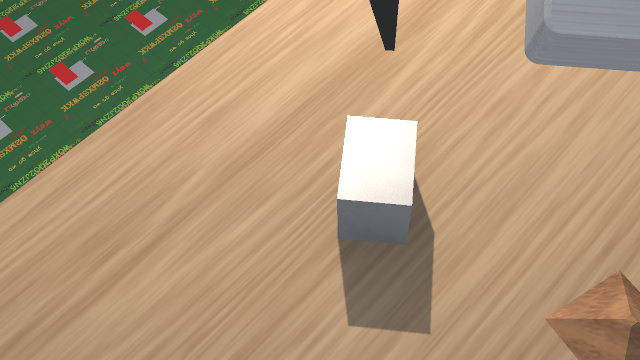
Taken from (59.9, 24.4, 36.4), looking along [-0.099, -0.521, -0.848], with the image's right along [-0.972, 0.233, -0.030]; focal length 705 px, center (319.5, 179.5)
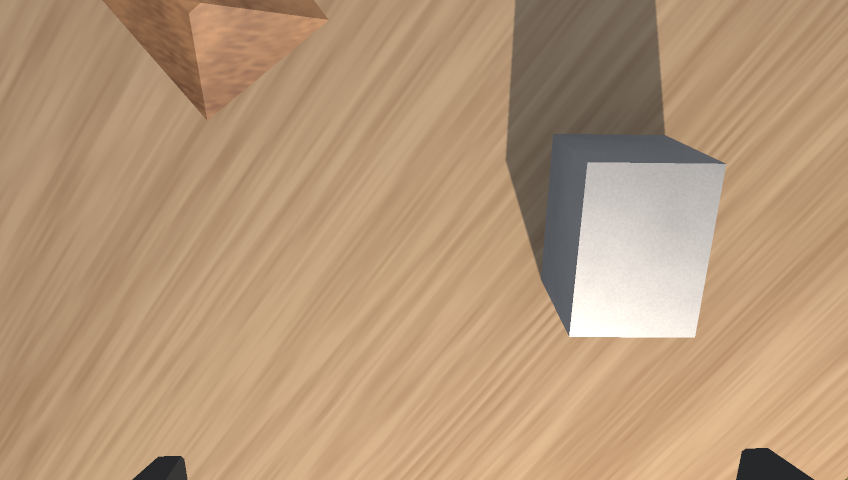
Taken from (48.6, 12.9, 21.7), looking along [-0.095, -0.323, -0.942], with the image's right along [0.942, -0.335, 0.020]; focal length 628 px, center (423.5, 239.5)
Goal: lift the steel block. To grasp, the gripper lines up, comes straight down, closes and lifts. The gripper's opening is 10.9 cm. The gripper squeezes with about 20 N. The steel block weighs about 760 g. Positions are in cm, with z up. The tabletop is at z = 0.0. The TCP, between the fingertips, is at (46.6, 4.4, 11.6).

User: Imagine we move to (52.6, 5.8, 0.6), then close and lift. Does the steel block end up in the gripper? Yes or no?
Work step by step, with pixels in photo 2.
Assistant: Open fingertips: (433, 179) and (746, 177)
Their height above the table: 0.6 cm
Way in: clear.
The fingers overlap it by 3.9 cm from their tips.
Width at the pads: 4.0 cm
Once gripped, the pads press on it head-on.
Weight: about 760 g
Center of mass: (620, 229), 1.3 cm horizontally from the middle of where it's gripped
The pads can hold that.
Answer: Yes

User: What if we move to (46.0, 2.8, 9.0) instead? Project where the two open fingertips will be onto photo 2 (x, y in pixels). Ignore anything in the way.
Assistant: (230, 465) and (673, 459)

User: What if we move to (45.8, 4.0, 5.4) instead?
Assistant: (236, 353) and (608, 349)

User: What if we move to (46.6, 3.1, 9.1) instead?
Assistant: (246, 450) and (697, 444)

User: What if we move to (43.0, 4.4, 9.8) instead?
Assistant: (69, 471) and (544, 464)

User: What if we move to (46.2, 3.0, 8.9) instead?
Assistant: (234, 454) and (676, 448)
